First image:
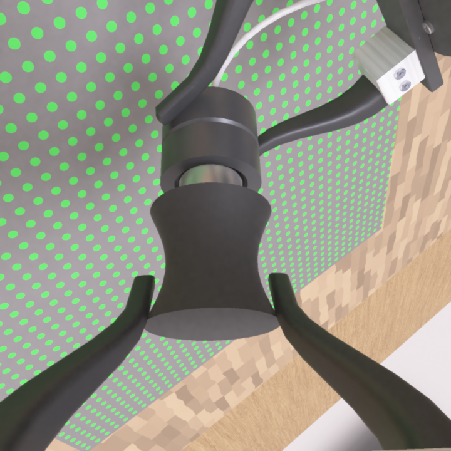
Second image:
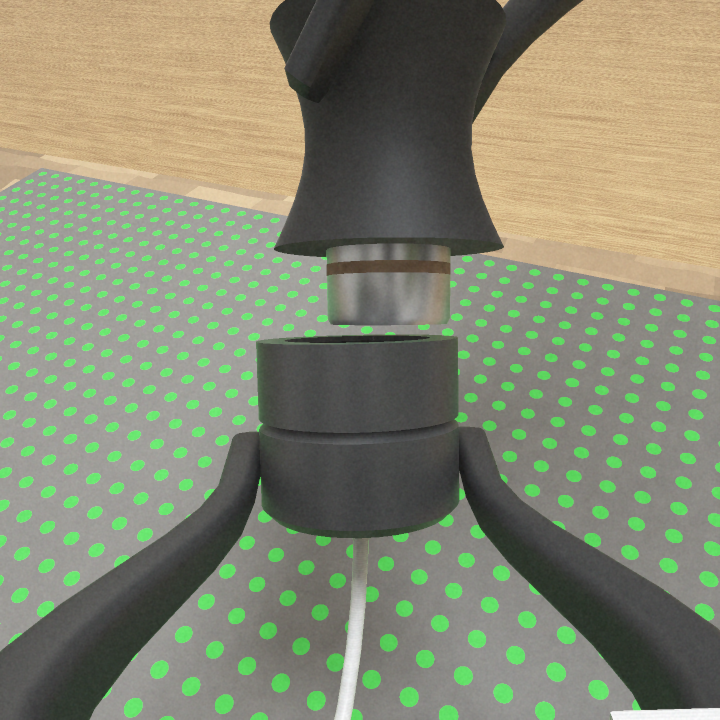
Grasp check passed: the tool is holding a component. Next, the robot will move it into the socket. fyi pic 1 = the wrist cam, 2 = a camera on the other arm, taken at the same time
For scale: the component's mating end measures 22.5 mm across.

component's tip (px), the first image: x=210, y=181
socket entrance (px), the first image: x=211, y=185
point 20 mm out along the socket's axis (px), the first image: x=212, y=233
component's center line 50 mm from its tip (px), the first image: x=212, y=319
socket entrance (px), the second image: x=357, y=338
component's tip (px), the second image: x=388, y=323
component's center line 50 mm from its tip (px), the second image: x=387, y=43
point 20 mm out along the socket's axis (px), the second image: x=354, y=232
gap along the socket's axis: 3 mm
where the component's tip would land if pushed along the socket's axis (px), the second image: x=388, y=339
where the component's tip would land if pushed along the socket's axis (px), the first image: x=210, y=175

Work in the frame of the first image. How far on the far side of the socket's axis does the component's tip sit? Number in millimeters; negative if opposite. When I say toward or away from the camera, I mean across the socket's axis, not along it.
-7

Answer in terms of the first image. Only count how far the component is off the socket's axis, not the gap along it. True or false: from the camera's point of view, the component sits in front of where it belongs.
True

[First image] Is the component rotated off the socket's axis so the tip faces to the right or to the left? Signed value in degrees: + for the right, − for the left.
1

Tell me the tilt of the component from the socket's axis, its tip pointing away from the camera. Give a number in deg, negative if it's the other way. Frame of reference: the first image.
1

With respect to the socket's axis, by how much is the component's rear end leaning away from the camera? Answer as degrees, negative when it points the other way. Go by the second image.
0
